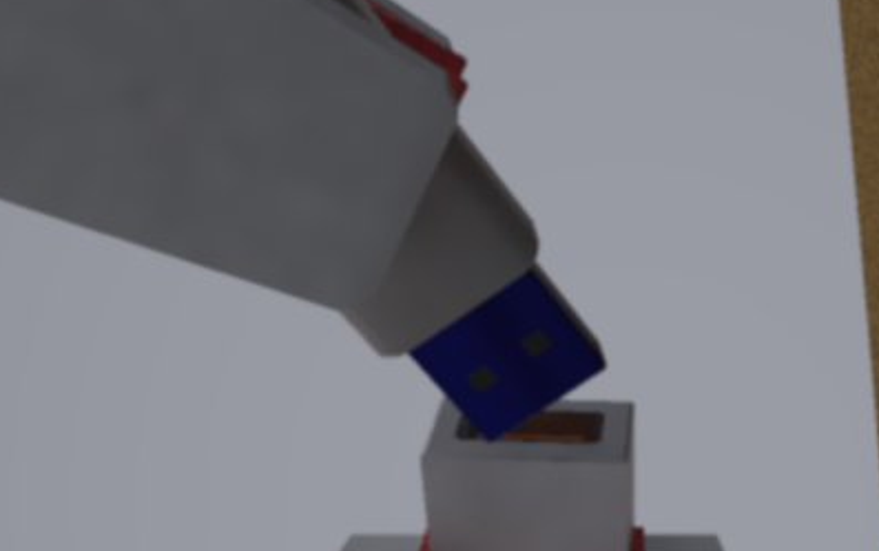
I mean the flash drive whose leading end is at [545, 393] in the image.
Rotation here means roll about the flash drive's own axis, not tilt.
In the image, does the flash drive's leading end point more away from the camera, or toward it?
Away
